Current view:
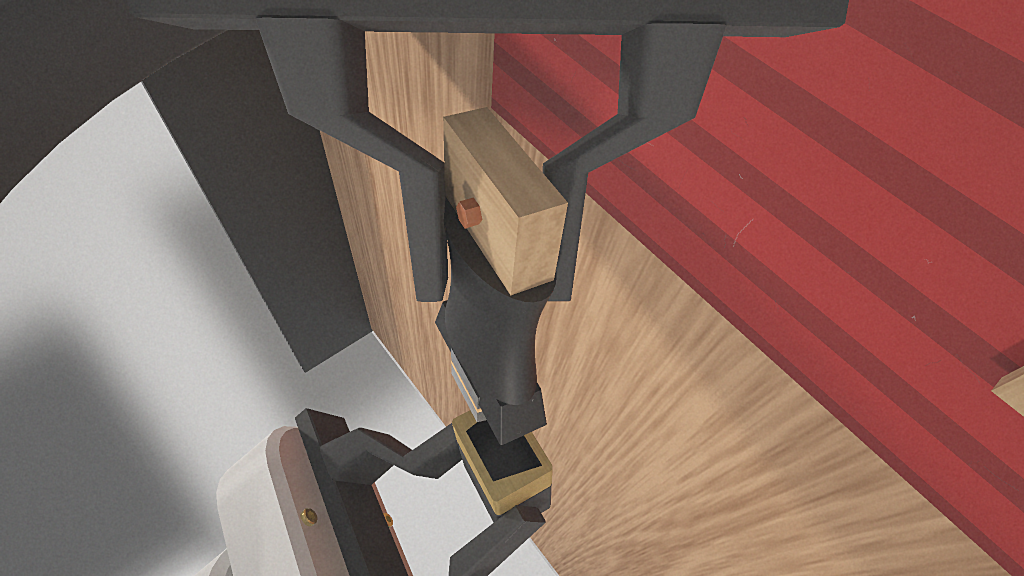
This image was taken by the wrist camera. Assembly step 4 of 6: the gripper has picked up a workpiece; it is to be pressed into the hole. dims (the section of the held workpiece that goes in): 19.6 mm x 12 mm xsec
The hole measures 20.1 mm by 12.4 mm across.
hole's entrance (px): (500, 443)
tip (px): (486, 391)
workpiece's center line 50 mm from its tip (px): (495, 249)
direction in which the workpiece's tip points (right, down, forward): [-0.07, 0.65, 0.75]
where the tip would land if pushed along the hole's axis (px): (489, 411)
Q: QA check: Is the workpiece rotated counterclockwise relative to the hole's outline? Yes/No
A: No
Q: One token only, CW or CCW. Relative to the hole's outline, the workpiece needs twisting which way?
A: CCW
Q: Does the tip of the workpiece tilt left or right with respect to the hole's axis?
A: left
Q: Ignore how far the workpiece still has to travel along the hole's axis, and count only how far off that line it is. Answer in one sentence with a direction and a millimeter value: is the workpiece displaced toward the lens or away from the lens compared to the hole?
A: It is displaced 9.2 mm away from the lens.
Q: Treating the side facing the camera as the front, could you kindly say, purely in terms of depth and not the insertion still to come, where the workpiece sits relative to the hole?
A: Behind it
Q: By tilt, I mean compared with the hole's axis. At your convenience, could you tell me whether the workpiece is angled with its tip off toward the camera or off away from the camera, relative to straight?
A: Toward
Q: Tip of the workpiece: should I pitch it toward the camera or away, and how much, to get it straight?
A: Away, 2°
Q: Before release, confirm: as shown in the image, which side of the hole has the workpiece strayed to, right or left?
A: Left
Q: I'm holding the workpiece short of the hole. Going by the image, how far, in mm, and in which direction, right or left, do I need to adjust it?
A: 1.8 mm, right
